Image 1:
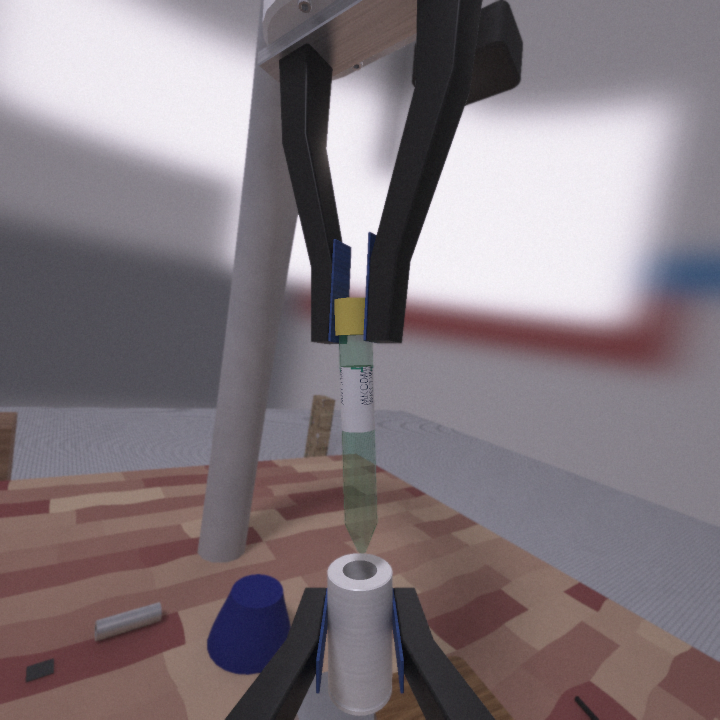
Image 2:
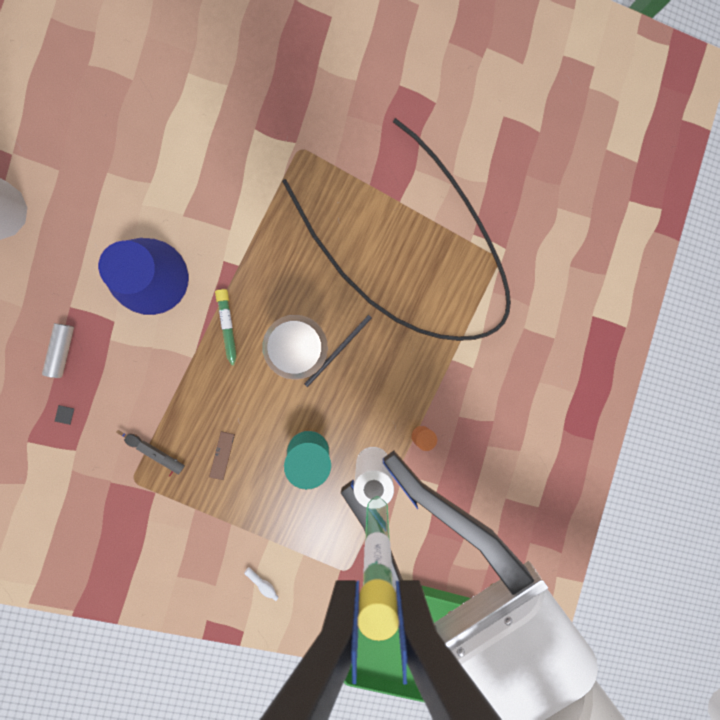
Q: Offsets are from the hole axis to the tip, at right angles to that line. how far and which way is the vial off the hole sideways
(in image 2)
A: 1.8 mm right
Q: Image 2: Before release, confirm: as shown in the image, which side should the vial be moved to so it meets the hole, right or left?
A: Left
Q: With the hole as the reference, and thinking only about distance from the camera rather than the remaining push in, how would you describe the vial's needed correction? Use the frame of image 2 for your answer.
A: Closer to the camera
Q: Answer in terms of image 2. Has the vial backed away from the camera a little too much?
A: Yes
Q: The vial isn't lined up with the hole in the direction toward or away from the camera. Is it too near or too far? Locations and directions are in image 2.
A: Too far
